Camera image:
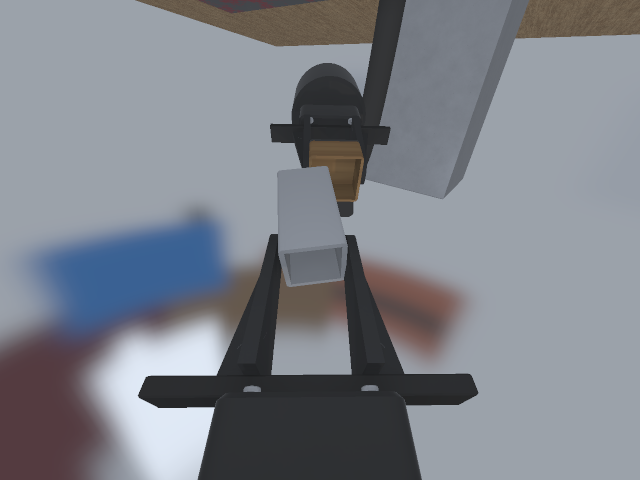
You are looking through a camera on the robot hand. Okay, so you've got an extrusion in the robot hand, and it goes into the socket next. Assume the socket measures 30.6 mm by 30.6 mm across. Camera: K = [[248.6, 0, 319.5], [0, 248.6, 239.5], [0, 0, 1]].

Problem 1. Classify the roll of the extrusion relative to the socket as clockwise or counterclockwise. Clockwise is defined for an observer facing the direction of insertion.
Counterclockwise

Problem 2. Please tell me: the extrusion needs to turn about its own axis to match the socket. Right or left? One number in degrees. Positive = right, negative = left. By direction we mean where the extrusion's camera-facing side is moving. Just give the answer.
+4

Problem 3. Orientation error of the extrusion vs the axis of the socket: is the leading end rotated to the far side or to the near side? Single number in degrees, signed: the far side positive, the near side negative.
-4

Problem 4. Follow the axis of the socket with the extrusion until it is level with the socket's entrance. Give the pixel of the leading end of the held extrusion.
[305, 179]

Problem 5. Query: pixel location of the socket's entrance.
[334, 180]

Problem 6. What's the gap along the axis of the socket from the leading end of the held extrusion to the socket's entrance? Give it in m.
0.0113 m

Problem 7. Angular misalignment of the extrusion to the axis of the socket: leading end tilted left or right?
Left

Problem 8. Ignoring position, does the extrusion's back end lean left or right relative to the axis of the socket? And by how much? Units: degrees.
6° right

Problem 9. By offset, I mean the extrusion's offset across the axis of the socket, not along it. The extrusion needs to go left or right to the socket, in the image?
Right

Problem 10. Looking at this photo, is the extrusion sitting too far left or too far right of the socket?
It's sitting too far left.

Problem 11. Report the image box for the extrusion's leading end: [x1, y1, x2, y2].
[276, 165, 328, 209]

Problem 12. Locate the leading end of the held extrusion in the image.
[304, 189]

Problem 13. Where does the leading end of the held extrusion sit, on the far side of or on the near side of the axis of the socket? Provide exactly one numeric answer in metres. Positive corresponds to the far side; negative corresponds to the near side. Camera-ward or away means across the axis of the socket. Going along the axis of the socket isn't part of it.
-0.0015

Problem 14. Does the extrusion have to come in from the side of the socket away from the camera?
No

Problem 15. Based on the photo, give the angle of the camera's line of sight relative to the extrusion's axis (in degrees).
38

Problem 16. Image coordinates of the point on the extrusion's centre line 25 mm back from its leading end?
[308, 216]

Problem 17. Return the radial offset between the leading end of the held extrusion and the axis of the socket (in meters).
0.0195
